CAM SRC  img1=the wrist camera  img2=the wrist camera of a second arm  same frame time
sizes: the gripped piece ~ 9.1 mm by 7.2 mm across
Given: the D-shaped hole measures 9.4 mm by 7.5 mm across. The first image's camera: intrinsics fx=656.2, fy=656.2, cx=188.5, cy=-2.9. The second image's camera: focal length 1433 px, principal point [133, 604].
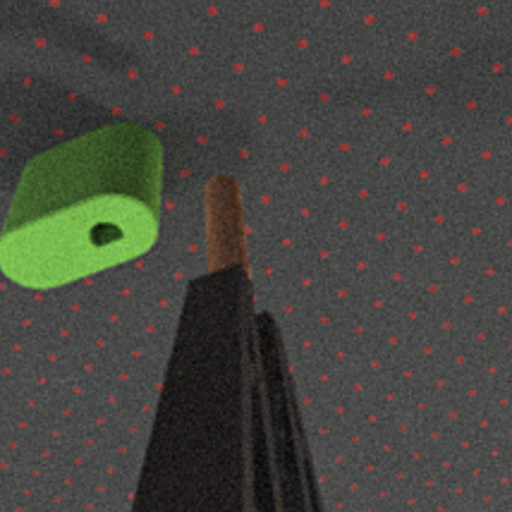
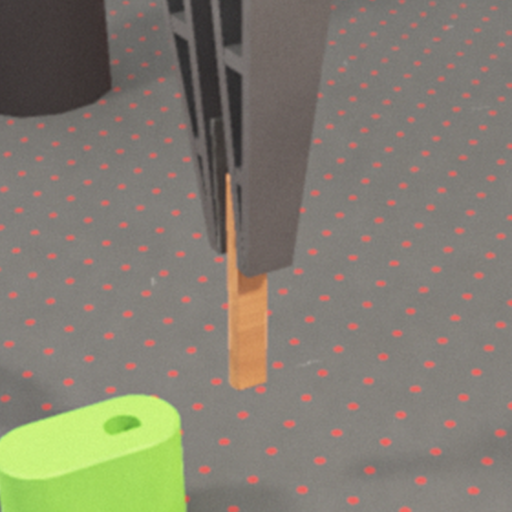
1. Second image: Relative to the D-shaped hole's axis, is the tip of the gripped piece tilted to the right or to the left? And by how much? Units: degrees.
Left, 1 degree

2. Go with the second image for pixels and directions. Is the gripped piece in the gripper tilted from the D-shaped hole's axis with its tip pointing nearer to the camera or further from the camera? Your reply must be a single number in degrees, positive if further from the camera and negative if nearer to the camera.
2

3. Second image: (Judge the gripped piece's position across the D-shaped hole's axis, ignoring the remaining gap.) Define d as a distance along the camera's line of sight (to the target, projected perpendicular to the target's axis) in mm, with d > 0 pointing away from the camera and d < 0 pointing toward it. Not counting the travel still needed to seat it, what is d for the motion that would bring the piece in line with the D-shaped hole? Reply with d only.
-14.8

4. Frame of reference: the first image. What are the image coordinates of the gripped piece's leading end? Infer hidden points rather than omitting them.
[221, 186]

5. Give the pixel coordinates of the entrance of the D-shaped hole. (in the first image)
[106, 235]

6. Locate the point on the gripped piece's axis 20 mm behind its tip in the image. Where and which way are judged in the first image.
[227, 249]

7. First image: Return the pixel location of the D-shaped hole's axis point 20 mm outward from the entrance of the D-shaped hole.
[95, 298]

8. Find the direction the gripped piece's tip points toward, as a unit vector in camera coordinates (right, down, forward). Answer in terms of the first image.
[-0.01, -0.45, 0.89]

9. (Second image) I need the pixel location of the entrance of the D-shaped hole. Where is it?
[122, 425]

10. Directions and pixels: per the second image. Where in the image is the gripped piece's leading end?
[247, 382]

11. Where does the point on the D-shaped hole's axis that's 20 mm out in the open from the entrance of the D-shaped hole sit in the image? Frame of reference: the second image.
[115, 353]

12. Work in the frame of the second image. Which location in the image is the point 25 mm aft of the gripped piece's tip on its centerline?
[247, 294]

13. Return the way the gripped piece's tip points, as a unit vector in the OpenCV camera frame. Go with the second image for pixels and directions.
[0.06, 0.73, 0.68]

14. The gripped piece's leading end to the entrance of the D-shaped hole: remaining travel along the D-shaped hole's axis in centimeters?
0.02 cm

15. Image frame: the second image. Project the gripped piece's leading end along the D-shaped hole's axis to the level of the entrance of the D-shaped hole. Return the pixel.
[247, 383]

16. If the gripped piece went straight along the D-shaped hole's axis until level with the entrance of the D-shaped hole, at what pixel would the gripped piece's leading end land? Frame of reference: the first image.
[221, 186]

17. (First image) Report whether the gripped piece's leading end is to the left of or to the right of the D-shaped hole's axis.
Right

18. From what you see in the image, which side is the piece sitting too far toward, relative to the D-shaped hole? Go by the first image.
The right
